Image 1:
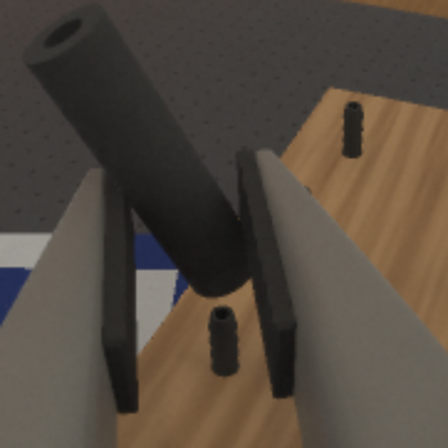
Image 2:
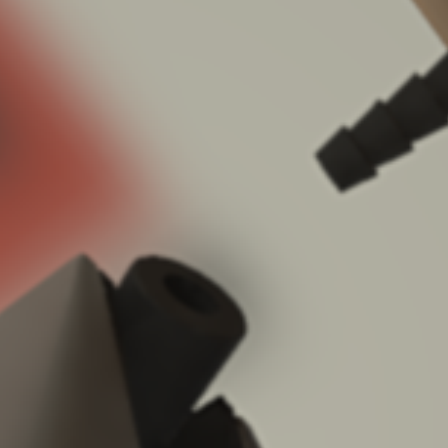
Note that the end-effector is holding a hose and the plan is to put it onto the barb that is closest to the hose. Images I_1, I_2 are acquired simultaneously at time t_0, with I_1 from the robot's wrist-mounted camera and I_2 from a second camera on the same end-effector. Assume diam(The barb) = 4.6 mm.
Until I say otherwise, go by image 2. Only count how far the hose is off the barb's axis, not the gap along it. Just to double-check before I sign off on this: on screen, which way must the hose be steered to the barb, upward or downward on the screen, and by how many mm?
Upward, 1.6 mm
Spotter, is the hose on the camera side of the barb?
Yes
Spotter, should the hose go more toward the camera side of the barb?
No
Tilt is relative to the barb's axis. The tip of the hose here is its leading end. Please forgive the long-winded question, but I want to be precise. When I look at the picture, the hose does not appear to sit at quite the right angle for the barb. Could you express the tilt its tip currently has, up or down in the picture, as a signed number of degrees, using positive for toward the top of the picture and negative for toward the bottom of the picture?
+20.3°
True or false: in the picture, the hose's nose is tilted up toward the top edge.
True
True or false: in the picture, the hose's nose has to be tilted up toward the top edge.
False
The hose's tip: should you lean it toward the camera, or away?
away
